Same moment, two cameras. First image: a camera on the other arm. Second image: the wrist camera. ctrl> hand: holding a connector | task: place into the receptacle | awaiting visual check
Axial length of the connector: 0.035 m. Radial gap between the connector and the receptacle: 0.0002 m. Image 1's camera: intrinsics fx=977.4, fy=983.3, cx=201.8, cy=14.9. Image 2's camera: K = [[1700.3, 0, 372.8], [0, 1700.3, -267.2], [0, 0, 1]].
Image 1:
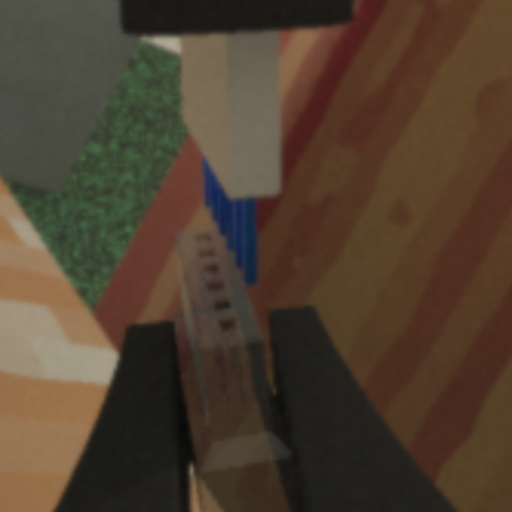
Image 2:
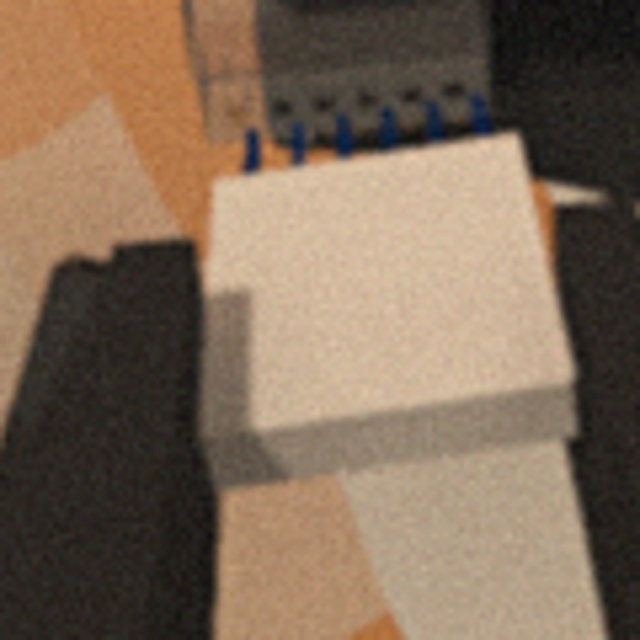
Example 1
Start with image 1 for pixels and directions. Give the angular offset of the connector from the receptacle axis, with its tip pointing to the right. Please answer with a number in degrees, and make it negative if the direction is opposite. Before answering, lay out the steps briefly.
Tip at (228,240)
20 mm back along its center line: (223,41)
If it were straight, that would be at (207,44)
The difference has a component of 16.4 px to the right
At about 10.73 px/mm, that's 16.4 / 10.73 = 1.5 mm
Its rear end leans asin(1.5 / 20) = 4° that way, so its tip points to the left
=> -4
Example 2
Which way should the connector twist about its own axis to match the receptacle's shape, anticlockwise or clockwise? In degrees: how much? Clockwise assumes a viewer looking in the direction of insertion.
Clockwise, 4 degrees
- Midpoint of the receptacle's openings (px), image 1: (213,276)
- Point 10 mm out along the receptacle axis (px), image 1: (203,184)
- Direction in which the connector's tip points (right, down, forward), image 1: [0.03, 0.98, 0.21]
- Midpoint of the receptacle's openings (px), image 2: (347,104)
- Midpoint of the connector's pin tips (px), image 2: (364,117)
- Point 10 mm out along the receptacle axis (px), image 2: (356,183)
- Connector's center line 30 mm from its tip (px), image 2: (386,379)
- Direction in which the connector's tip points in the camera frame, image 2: [-0.05, -0.32, 0.95]
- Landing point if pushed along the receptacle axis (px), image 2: (360,85)
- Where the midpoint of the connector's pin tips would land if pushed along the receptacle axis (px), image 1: (232,280)
